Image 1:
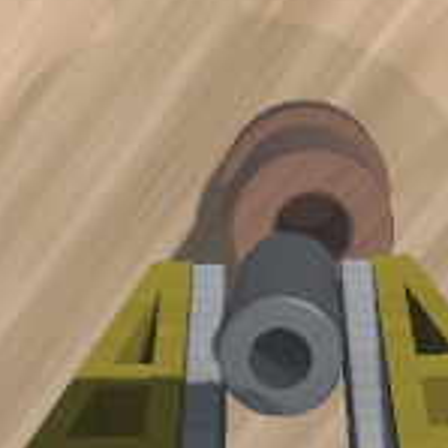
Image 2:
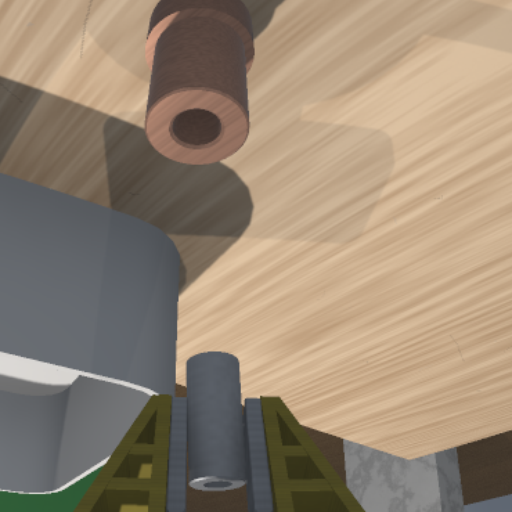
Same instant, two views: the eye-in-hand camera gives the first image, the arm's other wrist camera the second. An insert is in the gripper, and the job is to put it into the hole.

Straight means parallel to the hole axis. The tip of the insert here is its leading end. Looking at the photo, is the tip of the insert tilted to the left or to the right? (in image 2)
To the left.
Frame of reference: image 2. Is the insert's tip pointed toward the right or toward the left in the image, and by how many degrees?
Toward the left, 2.3°
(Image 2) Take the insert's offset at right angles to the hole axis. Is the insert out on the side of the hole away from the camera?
Yes
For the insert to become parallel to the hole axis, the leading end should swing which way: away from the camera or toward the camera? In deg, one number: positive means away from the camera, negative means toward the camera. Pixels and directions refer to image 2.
-0.1
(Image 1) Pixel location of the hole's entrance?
(312, 233)
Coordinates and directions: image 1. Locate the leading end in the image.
(288, 282)
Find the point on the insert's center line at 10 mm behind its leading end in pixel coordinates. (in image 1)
(284, 320)
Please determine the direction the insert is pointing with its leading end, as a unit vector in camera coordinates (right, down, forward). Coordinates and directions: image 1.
[0.02, -0.20, 0.98]
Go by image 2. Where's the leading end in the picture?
(212, 363)
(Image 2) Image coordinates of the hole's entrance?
(196, 129)
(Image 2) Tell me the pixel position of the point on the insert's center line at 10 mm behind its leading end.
(215, 429)
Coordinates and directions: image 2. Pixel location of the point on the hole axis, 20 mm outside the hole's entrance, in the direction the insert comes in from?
(194, 212)
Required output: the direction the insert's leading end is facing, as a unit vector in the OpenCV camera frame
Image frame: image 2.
[-0.05, -0.91, 0.42]
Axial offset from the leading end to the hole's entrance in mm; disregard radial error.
43.4 mm
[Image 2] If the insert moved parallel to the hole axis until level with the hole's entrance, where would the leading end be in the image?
(213, 153)
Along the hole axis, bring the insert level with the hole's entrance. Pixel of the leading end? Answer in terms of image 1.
(283, 182)
